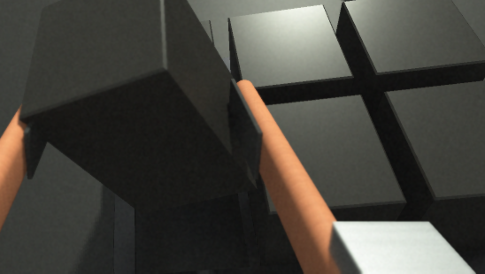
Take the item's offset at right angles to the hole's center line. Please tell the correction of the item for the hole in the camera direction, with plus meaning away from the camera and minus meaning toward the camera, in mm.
-6.5 mm
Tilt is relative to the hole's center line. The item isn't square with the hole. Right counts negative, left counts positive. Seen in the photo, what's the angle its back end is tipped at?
18°
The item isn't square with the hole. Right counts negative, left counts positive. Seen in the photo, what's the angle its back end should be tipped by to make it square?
-18°
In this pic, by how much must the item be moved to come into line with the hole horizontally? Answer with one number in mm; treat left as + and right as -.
+8.2 mm
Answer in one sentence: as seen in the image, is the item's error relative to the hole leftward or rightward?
Its error is rightward.
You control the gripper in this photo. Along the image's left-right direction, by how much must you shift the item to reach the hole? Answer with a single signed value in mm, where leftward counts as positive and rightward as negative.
+8.2 mm
